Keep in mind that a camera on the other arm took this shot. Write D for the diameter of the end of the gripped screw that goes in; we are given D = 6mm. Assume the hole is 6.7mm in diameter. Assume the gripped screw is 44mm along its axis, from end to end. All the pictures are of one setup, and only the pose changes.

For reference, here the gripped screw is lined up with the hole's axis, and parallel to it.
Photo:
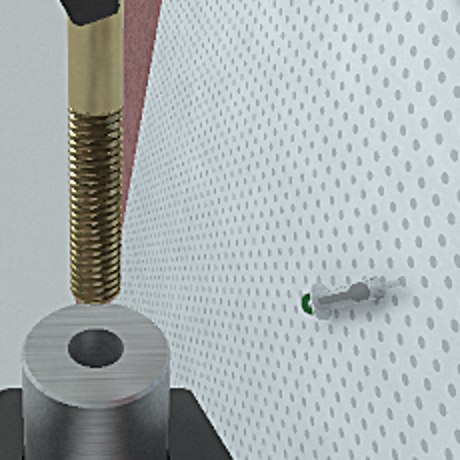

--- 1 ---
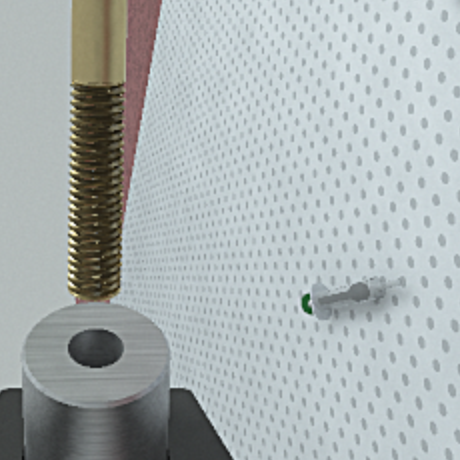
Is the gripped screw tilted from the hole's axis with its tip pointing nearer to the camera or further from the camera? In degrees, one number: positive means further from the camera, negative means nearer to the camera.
-11
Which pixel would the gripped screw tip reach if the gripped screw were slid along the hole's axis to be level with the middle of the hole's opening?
(94, 374)

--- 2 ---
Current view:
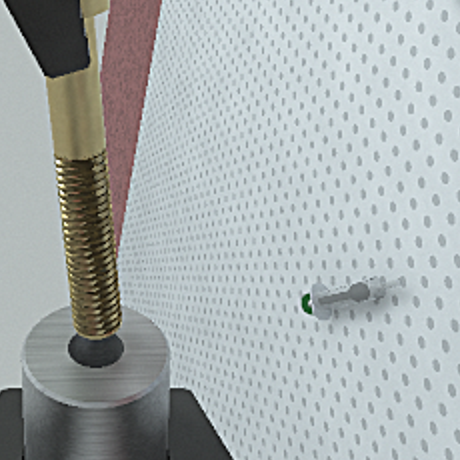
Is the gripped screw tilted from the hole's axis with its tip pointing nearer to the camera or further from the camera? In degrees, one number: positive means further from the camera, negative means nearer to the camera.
0
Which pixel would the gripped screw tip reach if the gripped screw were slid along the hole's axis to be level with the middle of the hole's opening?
(97, 340)

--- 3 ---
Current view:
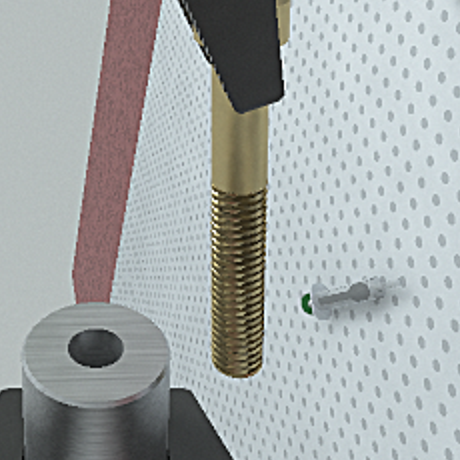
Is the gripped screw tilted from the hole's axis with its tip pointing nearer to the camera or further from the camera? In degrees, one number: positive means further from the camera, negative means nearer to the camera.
+1
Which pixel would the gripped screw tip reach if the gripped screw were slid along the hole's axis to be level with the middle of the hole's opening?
(236, 366)

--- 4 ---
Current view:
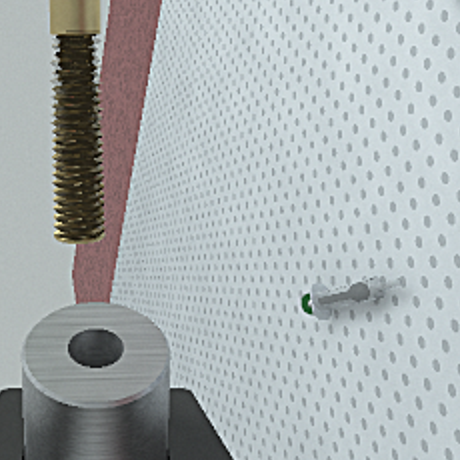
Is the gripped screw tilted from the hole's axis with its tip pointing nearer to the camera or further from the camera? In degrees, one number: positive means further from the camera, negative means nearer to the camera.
-17
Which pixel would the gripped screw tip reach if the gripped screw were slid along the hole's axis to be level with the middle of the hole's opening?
(80, 347)

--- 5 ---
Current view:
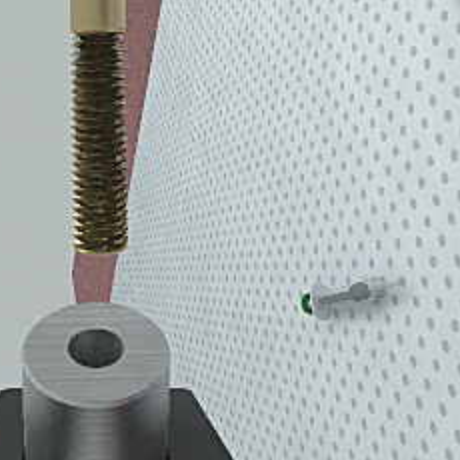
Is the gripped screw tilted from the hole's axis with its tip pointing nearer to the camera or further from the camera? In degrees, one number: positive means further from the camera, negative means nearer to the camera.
-15
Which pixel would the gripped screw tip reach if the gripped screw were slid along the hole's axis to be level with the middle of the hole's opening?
(100, 374)

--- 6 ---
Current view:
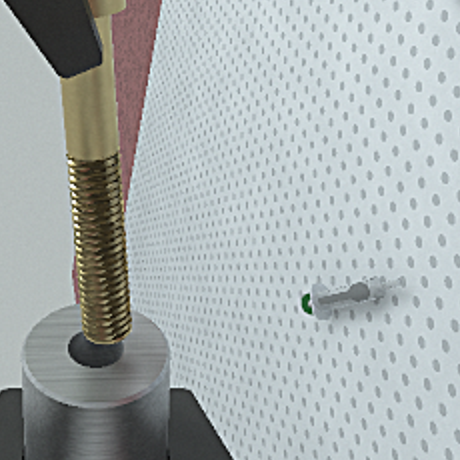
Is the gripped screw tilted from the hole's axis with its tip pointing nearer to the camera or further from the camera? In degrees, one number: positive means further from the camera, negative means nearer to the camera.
-1
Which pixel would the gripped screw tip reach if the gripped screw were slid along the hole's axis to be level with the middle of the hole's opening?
(107, 347)

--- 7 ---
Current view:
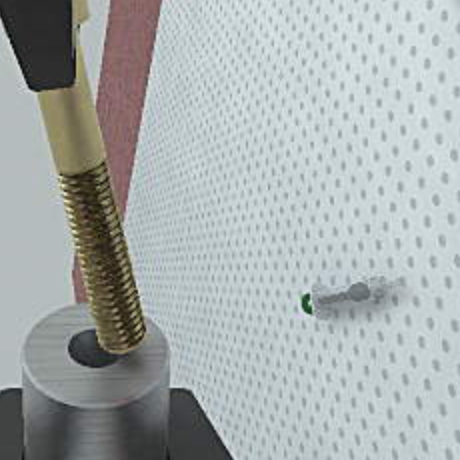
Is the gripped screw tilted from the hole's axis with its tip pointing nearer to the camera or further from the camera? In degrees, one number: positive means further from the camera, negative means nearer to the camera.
-2
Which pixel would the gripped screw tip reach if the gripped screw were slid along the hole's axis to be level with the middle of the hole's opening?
(123, 347)
